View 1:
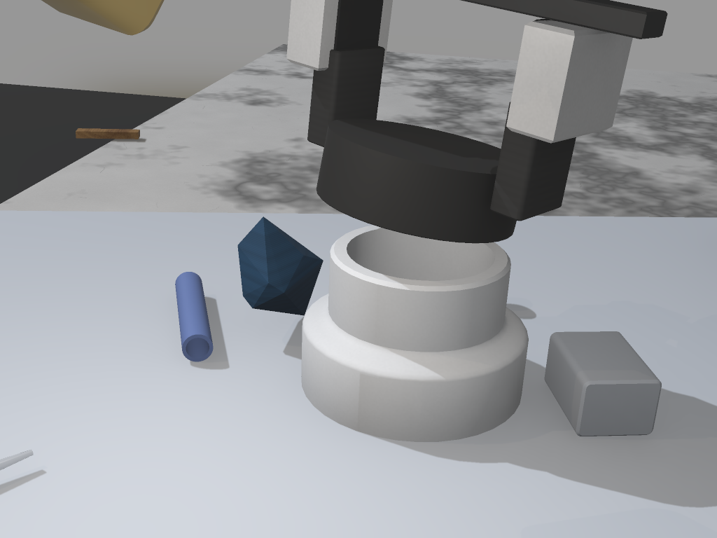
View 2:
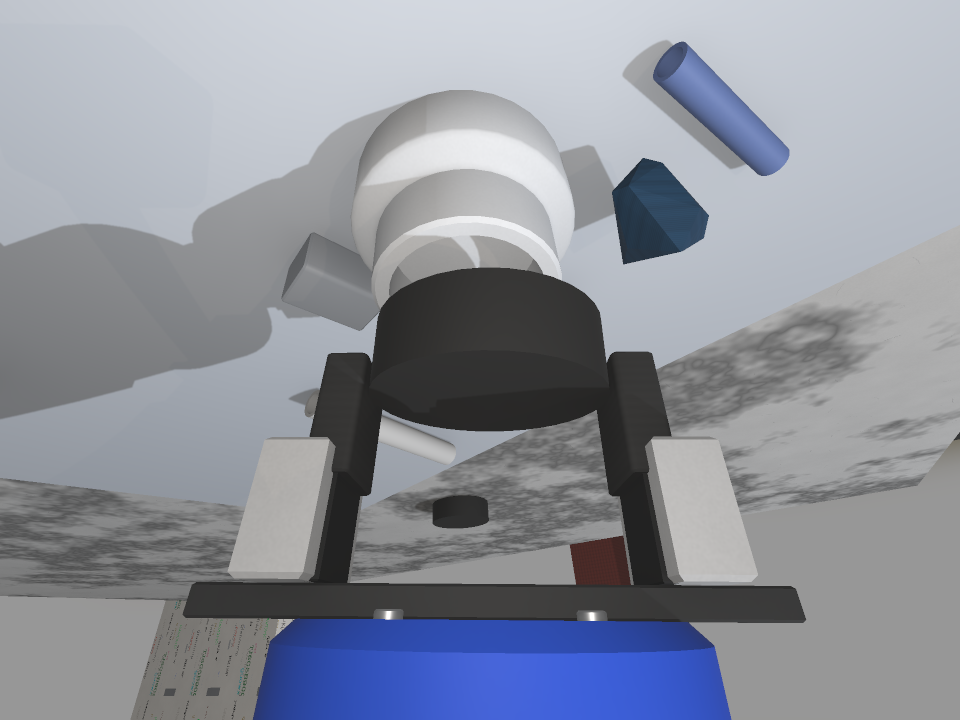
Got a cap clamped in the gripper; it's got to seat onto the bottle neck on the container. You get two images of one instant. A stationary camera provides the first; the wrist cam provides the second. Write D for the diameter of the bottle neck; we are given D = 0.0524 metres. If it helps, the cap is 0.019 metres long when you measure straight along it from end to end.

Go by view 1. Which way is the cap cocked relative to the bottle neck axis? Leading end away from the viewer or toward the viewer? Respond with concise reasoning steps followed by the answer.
If it were straight, the cap would be seen about 72° from end-on
It's seen about 76° from end-on
Its tail end leans 76 - 72 = 4° away from the viewer, so its leading end points toward the viewer
Final answer: toward

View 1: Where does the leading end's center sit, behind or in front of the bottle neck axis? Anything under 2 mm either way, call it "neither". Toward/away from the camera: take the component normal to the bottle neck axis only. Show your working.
View 1: leading end at [414, 208], bottle neck at [420, 251]
View 2: leading end at [488, 332], bottle neck at [467, 296]
Let g be the gap along the axis, d the offset away from view 1's camera, and s the offset to the right in view 1
s ≈ -2.5 mm
In view 1 it looks 12.3 mm out along the axis: 0.93 g + 0.36 d = 12.3
In view 2 it looks 5.0 mm across the axis (right is positive): 0.61 d - 0.79 s = 5.0
Solving: g = 11.3 mm, d = 5.0 mm
Final answer: behind

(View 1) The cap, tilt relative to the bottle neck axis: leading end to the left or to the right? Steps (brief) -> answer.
Leading end at [414, 208]
10 mm back along its center line: [422, 175]
If it were straight, that would be at [417, 175]
The difference has a component of 5.1 px to the right
At about 3.5 px/mm, that's 5.1 / 3.5 = 1.5 mm
Its tail end leans asin(1.5 / 10) = 9° that way, so its leading end points to the left
Final answer: left
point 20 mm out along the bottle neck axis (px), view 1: [425, 185]
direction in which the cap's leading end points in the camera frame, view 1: [-0.19, 0.93, 0.31]
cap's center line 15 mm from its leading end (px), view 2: [488, 385]
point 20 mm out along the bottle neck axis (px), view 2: [471, 356]
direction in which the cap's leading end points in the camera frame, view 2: [0.01, -0.91, 0.41]
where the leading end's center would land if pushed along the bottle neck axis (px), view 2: [486, 301]
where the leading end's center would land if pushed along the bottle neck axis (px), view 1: [412, 244]

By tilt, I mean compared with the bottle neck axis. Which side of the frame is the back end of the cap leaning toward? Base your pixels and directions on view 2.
Left
